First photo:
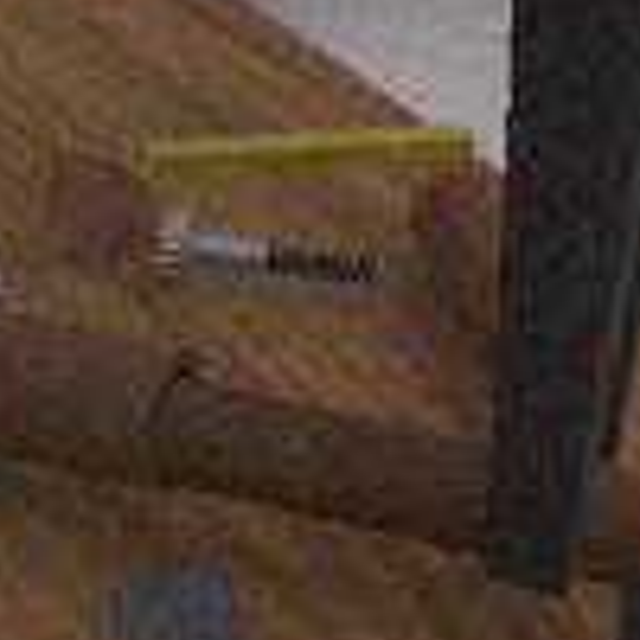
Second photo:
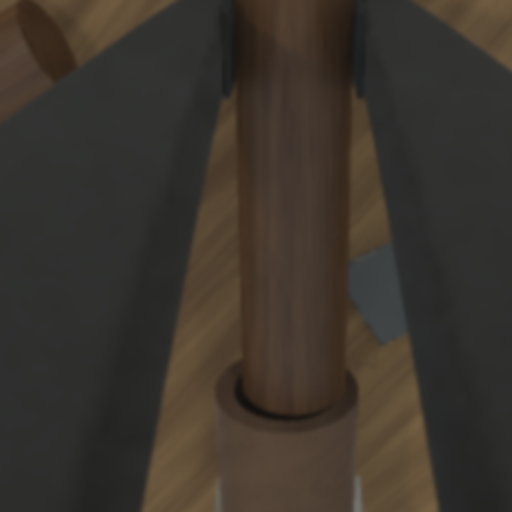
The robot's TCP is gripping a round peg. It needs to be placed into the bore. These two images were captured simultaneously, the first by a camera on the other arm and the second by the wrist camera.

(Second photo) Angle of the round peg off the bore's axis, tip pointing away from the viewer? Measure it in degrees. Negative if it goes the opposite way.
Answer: 0
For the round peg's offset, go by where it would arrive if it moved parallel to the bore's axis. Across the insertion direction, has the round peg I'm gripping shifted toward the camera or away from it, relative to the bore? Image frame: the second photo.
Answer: It has shifted away from the camera.
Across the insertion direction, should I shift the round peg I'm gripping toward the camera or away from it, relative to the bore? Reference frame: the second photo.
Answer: I should shift it toward the camera.
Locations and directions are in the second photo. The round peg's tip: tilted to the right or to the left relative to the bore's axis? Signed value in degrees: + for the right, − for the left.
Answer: 0
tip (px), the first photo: (173, 430)
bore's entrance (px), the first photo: (175, 419)
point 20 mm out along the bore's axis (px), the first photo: (293, 445)
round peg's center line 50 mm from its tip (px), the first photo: (479, 497)
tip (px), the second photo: (294, 384)
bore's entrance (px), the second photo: (286, 389)
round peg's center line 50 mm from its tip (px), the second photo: (293, 106)
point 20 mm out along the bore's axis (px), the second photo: (286, 287)
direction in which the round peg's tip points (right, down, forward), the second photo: [0.00, 0.96, 0.27]
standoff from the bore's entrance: 0.1 mm
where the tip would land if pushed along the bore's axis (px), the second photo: (294, 385)
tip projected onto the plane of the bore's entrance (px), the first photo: (172, 430)
